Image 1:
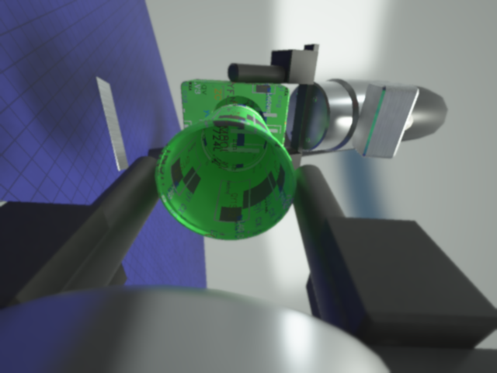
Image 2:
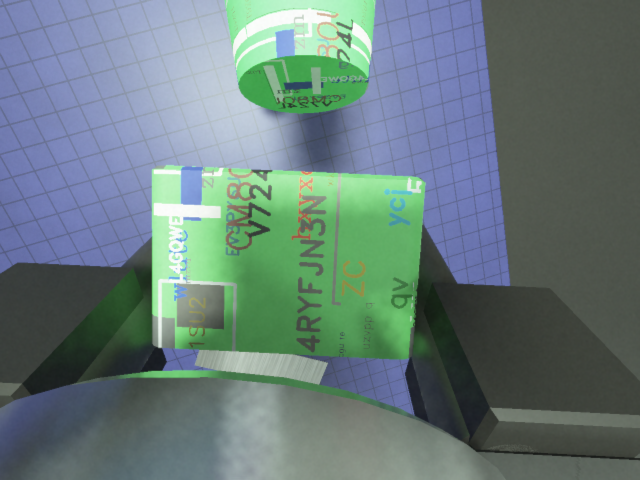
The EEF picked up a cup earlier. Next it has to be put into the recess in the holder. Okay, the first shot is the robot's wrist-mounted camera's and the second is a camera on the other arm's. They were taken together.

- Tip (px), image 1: (235, 136)
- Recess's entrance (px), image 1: (237, 125)
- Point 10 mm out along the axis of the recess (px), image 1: (237, 128)
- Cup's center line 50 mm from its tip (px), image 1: (228, 176)
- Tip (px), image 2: (304, 90)
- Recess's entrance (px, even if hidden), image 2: (301, 187)
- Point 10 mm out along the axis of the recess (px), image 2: (302, 154)
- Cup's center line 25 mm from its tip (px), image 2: (300, 3)
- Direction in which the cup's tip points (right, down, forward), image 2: [0.04, 1.00, 0.07]
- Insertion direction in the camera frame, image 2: [-0.05, 1.00, 0.08]
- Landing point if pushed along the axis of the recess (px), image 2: (300, 187)
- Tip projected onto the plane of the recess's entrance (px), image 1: (237, 126)
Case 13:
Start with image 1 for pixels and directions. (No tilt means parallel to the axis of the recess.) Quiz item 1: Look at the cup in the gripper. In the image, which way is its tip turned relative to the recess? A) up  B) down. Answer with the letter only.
A
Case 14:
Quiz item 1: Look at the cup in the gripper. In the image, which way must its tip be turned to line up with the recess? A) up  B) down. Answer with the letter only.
B
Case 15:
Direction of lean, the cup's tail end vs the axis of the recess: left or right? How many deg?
Left, 1.0°
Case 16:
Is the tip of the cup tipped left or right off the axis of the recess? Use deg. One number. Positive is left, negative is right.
-1.0
